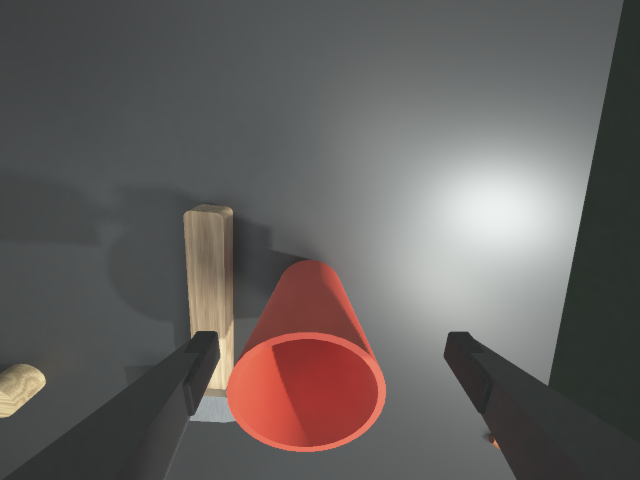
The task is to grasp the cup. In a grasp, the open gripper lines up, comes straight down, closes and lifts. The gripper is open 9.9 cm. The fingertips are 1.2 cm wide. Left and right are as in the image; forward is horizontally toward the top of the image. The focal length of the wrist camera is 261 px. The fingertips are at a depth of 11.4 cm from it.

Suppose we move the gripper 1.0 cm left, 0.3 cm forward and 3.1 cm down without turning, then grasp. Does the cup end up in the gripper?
No

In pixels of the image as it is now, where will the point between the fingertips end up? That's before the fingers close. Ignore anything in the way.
(312, 300)

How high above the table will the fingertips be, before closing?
6.8 cm

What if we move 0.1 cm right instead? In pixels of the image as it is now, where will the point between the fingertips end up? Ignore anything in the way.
(336, 344)

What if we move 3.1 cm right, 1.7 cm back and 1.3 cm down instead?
(392, 352)

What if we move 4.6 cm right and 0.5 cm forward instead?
(440, 333)

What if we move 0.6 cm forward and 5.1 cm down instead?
(327, 277)
